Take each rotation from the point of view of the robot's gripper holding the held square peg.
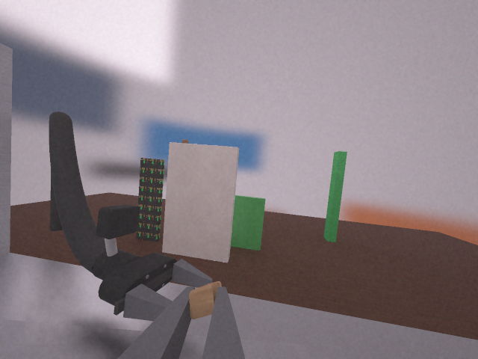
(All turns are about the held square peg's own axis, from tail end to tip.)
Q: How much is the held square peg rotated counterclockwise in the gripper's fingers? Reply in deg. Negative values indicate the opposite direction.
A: 12.3
